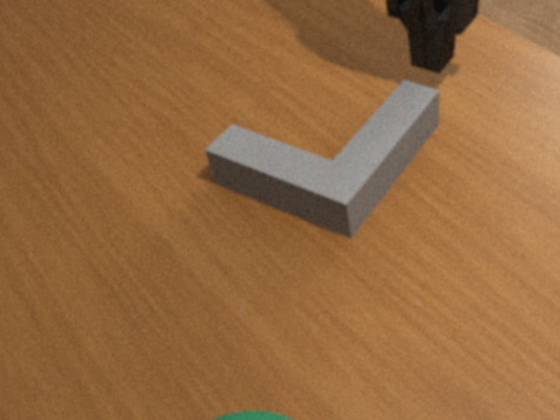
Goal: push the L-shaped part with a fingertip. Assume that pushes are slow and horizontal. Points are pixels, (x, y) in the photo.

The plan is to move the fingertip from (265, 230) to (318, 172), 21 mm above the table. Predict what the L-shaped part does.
It slides along with almost no turn.
